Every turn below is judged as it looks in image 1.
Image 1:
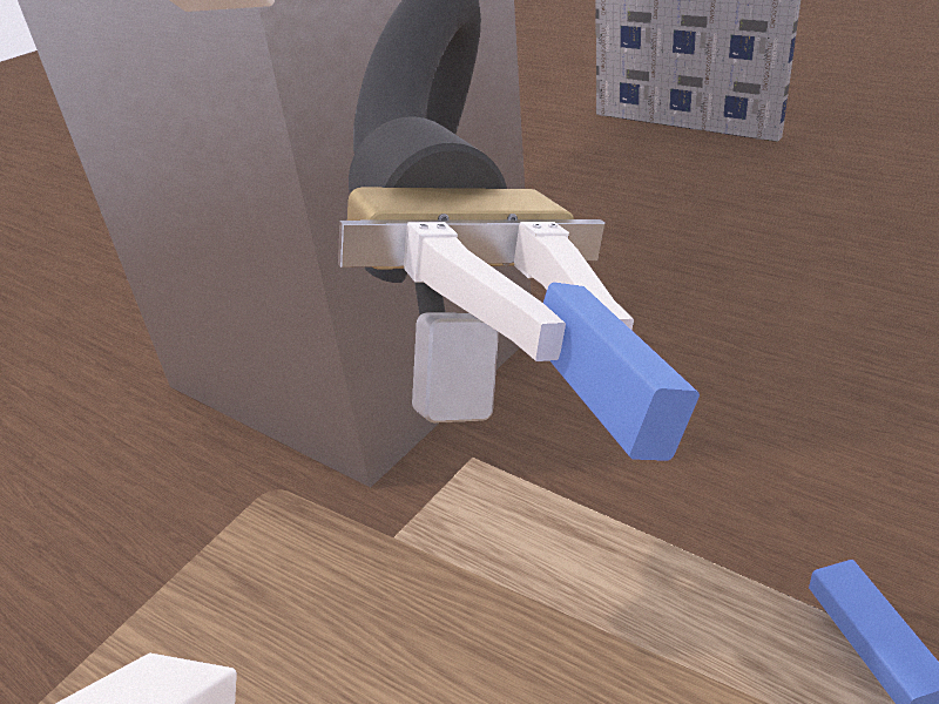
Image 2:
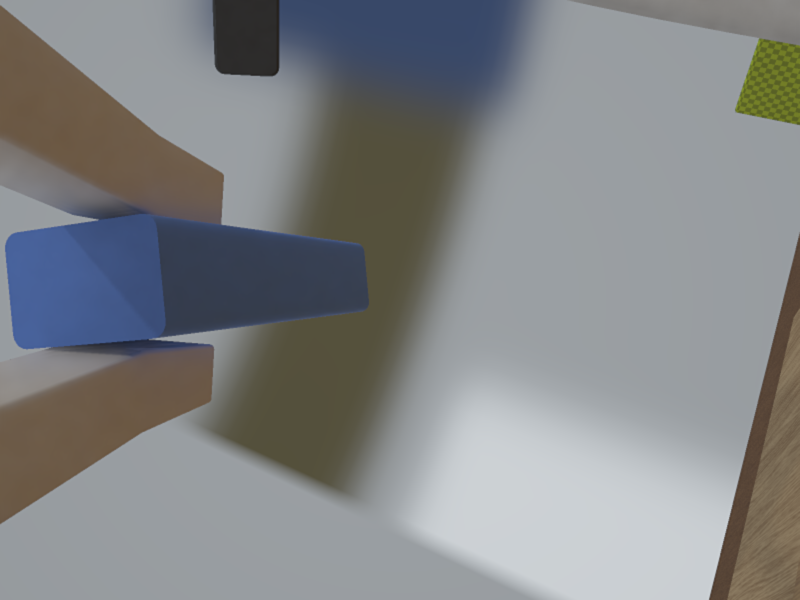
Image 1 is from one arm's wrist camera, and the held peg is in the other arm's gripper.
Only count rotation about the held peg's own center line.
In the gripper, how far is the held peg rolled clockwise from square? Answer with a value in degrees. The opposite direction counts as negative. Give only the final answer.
8

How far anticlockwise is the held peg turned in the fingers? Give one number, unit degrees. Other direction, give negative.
-8
